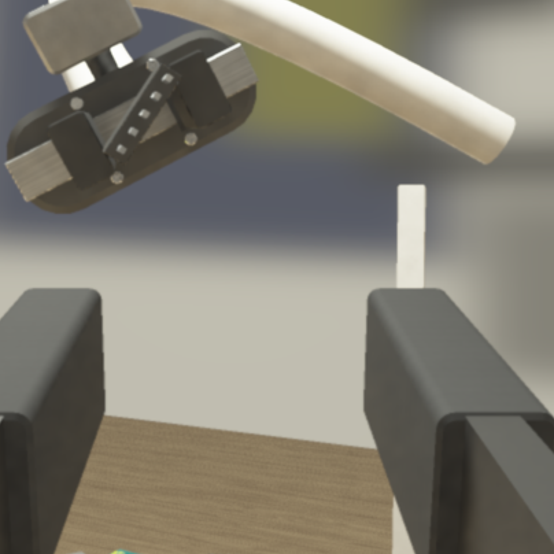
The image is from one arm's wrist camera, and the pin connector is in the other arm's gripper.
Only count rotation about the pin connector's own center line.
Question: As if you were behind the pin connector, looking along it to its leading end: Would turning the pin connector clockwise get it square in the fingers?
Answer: no
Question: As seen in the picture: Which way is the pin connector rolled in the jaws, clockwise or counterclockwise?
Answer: counterclockwise
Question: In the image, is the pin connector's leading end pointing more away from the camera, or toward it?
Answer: toward
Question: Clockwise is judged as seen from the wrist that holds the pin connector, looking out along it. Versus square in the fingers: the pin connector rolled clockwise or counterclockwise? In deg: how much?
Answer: 29 degrees clockwise
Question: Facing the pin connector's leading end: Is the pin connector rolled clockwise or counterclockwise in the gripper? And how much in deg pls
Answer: 29 degrees counterclockwise
